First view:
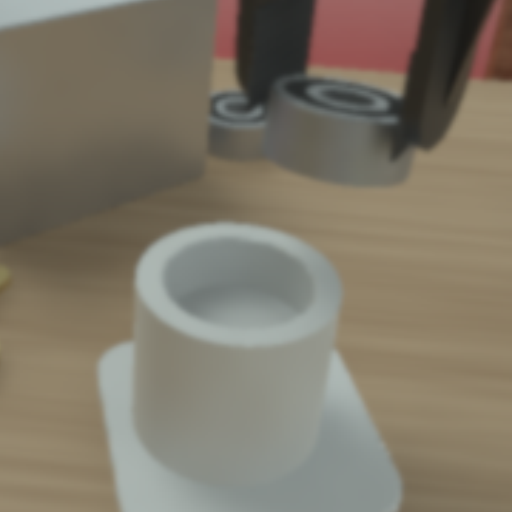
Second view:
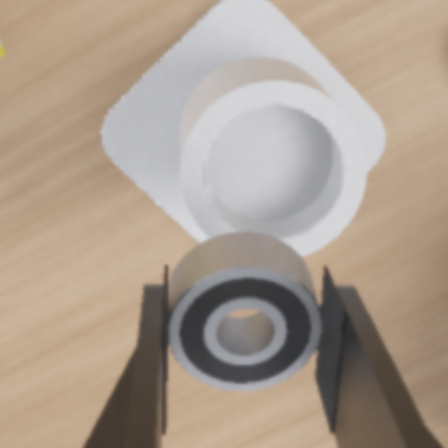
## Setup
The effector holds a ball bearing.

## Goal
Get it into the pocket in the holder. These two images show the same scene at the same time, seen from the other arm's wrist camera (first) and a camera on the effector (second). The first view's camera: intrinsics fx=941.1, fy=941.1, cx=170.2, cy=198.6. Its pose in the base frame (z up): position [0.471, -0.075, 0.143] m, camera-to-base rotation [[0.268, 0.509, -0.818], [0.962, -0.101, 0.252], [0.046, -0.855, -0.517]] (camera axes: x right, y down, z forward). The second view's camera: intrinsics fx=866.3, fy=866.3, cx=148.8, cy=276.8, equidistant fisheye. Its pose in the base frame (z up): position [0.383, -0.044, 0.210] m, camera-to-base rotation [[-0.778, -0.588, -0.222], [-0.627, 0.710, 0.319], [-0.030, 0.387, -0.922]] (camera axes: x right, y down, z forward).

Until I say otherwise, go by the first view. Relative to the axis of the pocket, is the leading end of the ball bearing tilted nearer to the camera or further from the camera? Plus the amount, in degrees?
Nearer, 10°

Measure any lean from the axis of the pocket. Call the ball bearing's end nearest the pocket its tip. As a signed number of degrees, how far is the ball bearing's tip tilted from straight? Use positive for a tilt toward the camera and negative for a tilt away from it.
+10°

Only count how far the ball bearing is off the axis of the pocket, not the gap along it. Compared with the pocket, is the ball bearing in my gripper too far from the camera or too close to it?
It's too far from the camera.

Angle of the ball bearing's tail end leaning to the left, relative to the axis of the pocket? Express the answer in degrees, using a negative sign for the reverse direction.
-4

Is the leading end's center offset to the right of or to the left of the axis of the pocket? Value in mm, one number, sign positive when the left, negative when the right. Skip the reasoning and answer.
-15

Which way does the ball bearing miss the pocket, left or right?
right

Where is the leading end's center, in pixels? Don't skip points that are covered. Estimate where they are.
(334, 159)

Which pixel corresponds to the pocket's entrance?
(238, 279)

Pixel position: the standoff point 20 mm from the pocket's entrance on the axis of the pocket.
(248, 188)

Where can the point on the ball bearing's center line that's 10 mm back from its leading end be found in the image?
(345, 108)

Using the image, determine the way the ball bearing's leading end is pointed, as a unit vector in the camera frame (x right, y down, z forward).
[-0.14, 0.92, 0.37]

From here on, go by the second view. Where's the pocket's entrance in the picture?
(274, 173)

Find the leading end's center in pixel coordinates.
(240, 294)

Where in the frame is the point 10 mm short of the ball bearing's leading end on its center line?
(244, 326)

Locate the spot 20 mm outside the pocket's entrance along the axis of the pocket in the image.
(286, 203)

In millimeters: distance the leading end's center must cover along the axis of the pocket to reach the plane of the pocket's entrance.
21 mm

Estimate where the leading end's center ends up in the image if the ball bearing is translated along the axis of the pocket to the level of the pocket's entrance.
(233, 254)

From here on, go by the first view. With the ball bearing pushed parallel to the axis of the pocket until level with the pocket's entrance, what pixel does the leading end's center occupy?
(319, 252)

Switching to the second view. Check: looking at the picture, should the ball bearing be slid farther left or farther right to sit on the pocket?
Farther right

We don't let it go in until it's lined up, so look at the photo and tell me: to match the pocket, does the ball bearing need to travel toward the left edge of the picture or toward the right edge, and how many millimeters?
Toward the right edge, 13 mm
